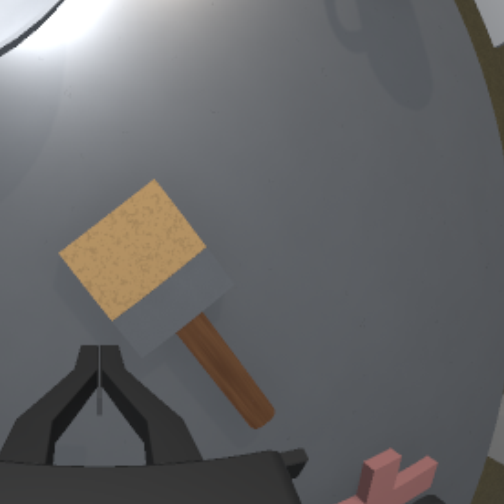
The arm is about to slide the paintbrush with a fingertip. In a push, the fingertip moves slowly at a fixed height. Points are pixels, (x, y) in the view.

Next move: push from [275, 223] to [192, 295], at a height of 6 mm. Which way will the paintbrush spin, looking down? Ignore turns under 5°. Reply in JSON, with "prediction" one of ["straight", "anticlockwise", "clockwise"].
{"prediction": "straight"}
